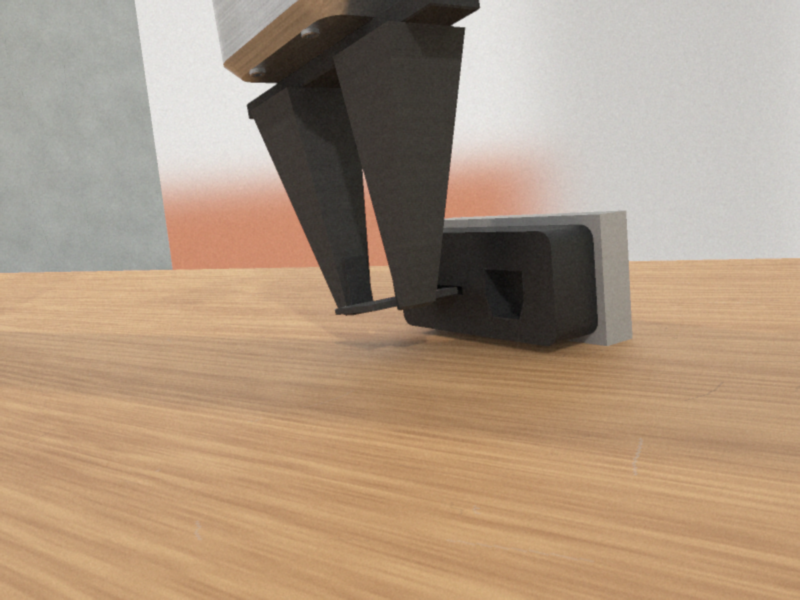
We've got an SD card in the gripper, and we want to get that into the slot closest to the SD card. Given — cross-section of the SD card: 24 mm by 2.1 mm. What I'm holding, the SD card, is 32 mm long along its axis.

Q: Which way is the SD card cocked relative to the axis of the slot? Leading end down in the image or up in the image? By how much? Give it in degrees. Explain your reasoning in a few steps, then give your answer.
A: Leading end at [435, 292]
30 mm back along its center line: [358, 309]
If it were straight, that would be at [359, 307]
The difference has a component of 1.0 px down in the image
At about 3.24 px/mm, that's 1.0 / 3.24 = 0.3 mm
Its rear end leans asin(0.3 / 30) = 1° that way, so its leading end points up in the image
So: up, 1 deg
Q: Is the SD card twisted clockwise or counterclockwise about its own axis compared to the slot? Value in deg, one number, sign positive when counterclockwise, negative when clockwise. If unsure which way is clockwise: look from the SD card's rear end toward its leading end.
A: 8
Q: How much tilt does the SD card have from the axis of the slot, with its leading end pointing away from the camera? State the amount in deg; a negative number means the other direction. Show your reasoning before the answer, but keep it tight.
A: If it were straight, the SD card would be seen about 52° from end-on
It's seen about 54° from end-on
Its rear end leans 54 - 52 = 2° away from the camera, so its leading end points toward the camera
So: -2
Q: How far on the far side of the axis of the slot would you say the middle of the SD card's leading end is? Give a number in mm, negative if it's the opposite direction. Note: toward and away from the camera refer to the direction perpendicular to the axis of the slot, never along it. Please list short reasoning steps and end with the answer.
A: Leading end at [435, 292], slot at [438, 288]
Gap along the axis ≈ 1.4 mm
Pushed straight in, it lands at [439, 291]
Its miss has a component of 0.2 px toward the camera
Scale that way ≈ 1.85 px/mm
Offset = 0.2 / 1.85 = 0.1 mm
So: -0.1
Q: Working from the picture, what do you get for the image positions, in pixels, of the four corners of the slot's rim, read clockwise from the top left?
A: [415, 282], [462, 286], [462, 295], [416, 290]
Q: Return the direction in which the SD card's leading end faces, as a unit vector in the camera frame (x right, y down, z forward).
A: [0.82, -0.18, 0.54]
